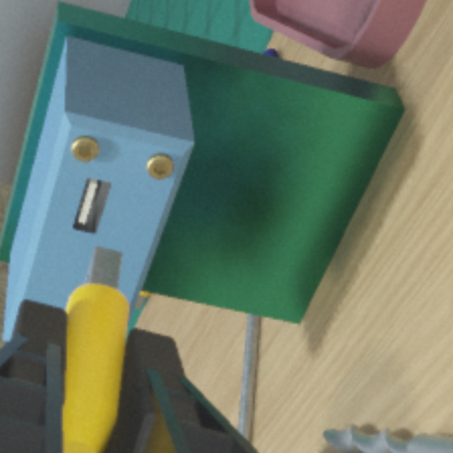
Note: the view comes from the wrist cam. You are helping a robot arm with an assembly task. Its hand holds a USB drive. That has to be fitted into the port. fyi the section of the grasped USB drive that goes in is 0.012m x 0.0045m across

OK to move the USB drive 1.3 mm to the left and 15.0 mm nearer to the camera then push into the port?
No. That move goes the wrong way. Swing the USB drive's tail end 6° to the right, pivoting on its leading end. Move the USB drive 1.3 mm to the left and 15.0 mm further from the camera. Then guide it straight in.
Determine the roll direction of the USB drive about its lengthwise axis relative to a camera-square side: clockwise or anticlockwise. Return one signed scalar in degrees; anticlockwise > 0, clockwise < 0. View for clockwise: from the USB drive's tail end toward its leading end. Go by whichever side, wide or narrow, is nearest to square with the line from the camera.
-8
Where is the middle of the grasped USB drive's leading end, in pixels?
(99, 276)
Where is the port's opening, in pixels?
(91, 206)
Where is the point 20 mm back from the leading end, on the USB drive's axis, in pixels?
(87, 357)
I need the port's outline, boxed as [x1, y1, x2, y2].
[71, 177, 112, 234]
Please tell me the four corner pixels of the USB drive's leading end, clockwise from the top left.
(95, 244), (122, 251), (103, 307), (77, 300)
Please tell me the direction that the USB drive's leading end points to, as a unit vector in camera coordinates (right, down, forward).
[0.09, -0.68, 0.73]
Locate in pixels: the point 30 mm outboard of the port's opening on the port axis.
(92, 296)
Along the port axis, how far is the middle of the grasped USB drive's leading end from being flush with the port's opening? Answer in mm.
44.6 mm
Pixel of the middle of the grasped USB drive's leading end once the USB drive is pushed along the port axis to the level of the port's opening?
(97, 139)
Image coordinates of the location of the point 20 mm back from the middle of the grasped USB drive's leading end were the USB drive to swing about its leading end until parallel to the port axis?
(101, 356)
